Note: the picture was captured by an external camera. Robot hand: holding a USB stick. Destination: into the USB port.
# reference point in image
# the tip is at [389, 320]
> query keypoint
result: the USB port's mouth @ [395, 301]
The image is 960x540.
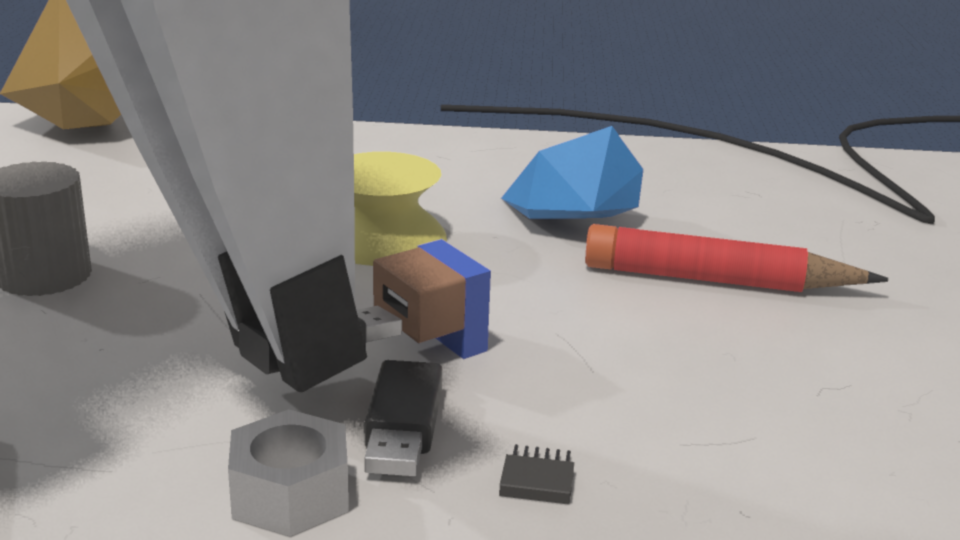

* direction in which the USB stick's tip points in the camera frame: [0.79, -0.15, 0.59]
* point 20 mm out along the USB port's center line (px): [329, 320]
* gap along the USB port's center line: 4 mm
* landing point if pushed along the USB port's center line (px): [401, 316]
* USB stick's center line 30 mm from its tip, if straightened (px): [288, 350]
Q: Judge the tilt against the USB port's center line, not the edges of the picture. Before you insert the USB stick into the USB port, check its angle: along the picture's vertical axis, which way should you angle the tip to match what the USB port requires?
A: Up
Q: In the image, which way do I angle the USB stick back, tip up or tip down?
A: Tip up
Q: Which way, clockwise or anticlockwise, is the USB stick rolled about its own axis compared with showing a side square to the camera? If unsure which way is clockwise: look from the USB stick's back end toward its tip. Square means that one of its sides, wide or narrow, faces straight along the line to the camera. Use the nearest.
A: clockwise
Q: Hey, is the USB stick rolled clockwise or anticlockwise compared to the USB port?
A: anticlockwise
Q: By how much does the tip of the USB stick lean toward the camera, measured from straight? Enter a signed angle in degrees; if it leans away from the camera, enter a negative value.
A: -3.9°
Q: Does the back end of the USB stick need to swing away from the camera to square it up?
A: Yes
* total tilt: 5.9°
